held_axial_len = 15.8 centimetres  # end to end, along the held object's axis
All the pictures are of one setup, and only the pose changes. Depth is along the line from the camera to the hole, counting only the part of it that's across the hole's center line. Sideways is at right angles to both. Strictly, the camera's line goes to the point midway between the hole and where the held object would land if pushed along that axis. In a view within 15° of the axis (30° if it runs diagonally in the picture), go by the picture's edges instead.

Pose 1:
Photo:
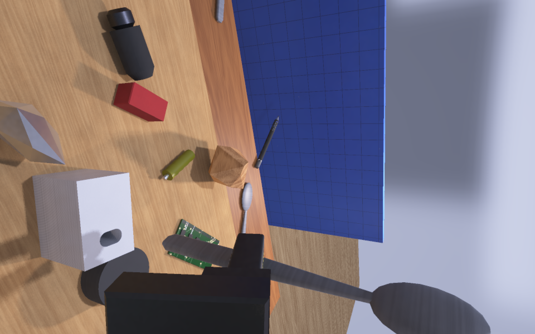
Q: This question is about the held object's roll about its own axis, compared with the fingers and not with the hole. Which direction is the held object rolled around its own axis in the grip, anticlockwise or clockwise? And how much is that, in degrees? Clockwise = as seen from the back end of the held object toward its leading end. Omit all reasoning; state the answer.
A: anticlockwise, 21.8 degrees
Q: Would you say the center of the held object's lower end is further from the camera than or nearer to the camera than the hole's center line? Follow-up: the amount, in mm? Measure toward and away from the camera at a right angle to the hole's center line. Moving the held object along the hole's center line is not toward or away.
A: nearer, 2.8 mm
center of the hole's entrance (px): [111, 237]
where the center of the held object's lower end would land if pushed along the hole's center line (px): [110, 228]
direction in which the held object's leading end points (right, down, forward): [-0.89, -0.10, 0.45]

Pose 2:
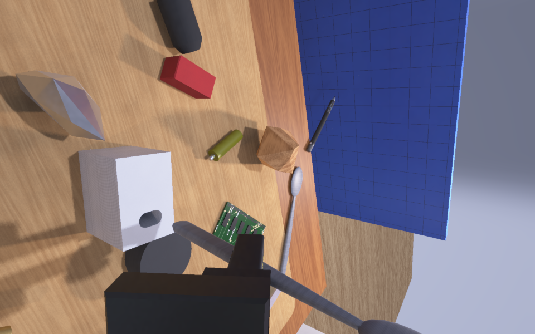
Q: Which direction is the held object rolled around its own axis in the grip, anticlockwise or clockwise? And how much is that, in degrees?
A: 0.0 degrees
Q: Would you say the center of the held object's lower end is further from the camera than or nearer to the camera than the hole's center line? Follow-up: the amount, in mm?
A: further, 3.8 mm
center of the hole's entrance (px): [150, 218]
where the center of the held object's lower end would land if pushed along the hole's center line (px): [157, 216]
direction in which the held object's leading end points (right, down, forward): [-0.79, -0.25, 0.56]

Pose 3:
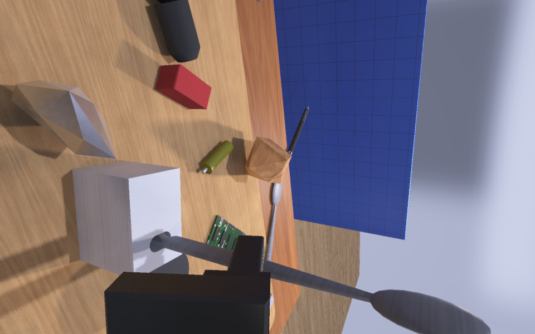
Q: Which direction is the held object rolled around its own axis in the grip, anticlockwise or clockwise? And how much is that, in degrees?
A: 0.0 degrees
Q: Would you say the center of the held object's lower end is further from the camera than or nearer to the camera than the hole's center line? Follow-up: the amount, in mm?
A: further, 2.2 mm
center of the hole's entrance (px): [160, 241]
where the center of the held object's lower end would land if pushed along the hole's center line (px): [164, 239]
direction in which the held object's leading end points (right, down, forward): [-0.89, -0.10, 0.45]

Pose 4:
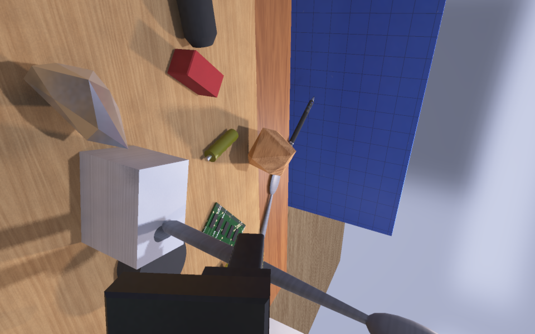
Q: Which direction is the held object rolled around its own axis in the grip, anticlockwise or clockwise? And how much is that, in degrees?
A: anticlockwise, 0.1 degrees
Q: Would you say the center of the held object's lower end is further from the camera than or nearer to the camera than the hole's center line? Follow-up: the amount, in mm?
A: nearer, 2.9 mm
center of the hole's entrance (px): [164, 232]
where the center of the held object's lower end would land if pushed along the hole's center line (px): [165, 223]
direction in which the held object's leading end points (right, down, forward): [-0.87, -0.28, 0.40]
